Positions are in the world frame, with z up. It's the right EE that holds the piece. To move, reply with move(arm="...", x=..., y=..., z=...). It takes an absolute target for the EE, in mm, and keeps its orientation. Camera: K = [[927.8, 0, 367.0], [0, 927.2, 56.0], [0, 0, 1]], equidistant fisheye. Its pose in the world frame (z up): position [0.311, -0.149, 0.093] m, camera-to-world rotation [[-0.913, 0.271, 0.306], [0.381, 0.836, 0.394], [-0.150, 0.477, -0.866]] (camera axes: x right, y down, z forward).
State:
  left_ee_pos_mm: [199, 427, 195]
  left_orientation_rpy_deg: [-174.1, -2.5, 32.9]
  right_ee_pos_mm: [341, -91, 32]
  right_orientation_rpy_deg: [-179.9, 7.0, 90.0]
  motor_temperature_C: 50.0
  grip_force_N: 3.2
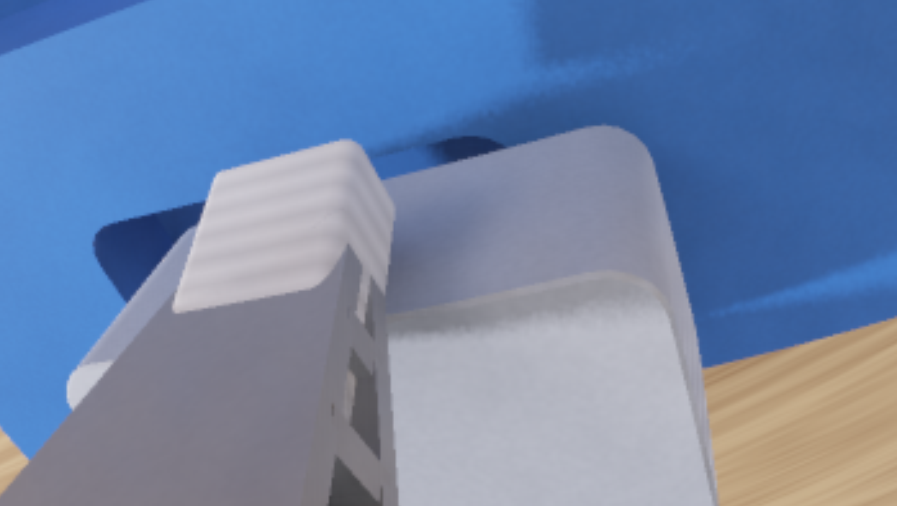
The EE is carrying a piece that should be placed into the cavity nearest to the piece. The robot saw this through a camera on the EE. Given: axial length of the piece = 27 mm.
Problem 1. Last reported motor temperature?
50.0 C

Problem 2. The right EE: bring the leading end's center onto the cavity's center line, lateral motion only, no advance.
move(arm="right", x=354, y=-91, z=32)
